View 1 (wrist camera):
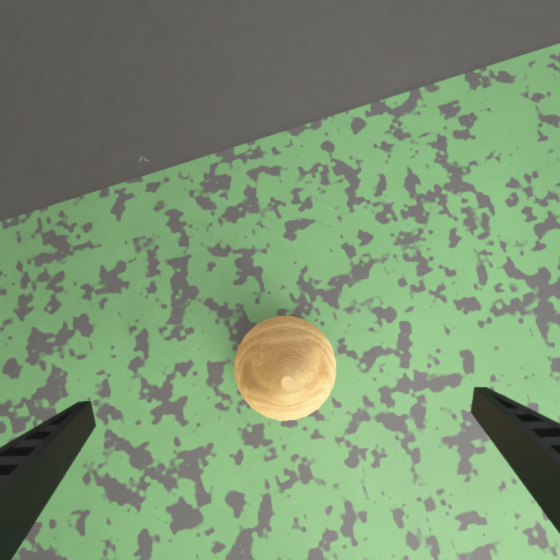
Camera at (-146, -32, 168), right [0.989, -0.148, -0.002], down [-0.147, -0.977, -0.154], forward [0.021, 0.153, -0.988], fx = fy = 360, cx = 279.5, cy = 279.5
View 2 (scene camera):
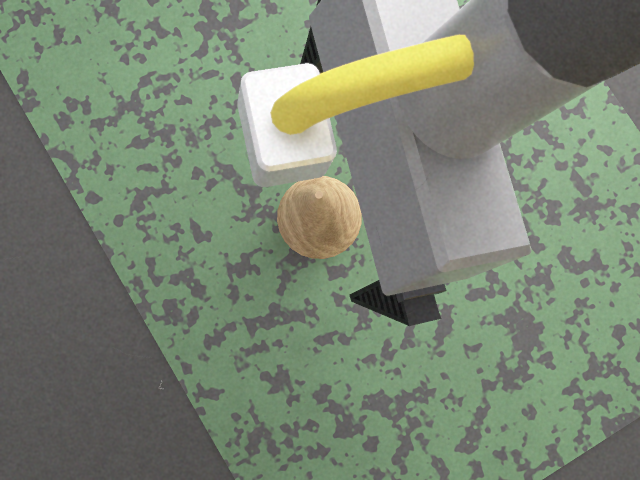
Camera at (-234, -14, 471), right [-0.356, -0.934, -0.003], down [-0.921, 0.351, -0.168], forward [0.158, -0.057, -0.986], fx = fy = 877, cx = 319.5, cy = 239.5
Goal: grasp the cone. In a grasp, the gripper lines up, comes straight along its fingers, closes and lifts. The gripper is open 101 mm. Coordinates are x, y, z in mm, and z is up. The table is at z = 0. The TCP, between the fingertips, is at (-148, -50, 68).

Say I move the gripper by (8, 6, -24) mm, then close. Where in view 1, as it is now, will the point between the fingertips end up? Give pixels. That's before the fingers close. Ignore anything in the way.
(304, 370)

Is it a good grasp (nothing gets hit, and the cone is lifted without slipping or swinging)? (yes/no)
yes

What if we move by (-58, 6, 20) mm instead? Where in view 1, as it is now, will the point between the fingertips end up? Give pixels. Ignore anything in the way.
(4, 438)

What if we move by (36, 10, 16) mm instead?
(431, 351)

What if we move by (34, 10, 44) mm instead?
(498, 359)

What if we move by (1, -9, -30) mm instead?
(288, 417)

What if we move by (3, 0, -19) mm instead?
(291, 393)

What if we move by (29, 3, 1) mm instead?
(388, 379)

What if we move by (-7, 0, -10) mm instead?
(260, 403)

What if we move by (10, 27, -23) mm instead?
(299, 308)
